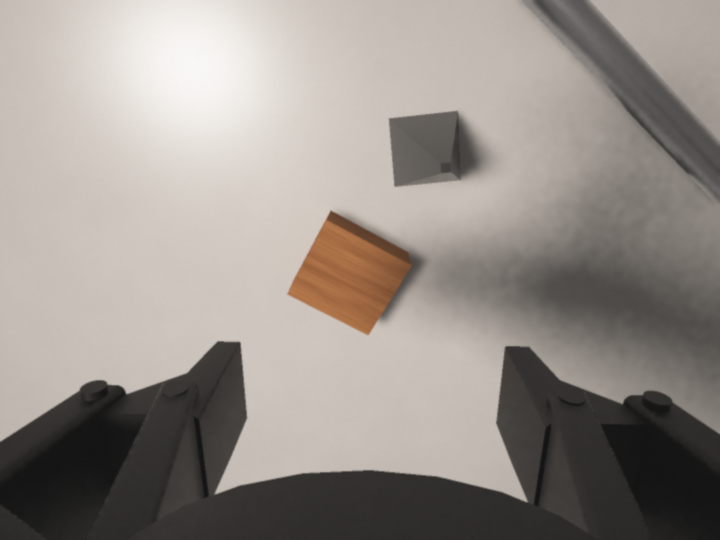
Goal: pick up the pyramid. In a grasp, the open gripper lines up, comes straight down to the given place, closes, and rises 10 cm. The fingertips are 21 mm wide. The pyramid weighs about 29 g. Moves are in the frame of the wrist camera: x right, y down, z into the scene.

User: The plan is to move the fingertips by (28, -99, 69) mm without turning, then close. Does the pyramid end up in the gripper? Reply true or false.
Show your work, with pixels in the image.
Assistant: Open fingertips: (359, 83) and (519, 83)
Their height above the table: 52 mm
Way in: clear.
Between the pads: nothing. They close 12 mm to the side of it.
Answer: false

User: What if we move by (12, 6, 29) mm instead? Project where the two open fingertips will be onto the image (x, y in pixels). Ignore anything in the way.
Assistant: (307, 377) and (512, 381)

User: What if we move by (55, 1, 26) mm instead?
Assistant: (451, 363) and (662, 367)

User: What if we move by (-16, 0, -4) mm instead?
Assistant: (168, 385) and (433, 391)

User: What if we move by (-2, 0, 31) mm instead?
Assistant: (261, 357) and (463, 361)

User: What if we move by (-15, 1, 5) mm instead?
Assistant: (189, 379) and (433, 383)

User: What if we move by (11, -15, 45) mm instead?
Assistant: (310, 306) and (493, 309)

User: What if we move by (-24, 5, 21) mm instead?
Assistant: (175, 383) and (391, 387)

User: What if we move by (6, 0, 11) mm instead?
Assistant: (275, 370) and (508, 374)
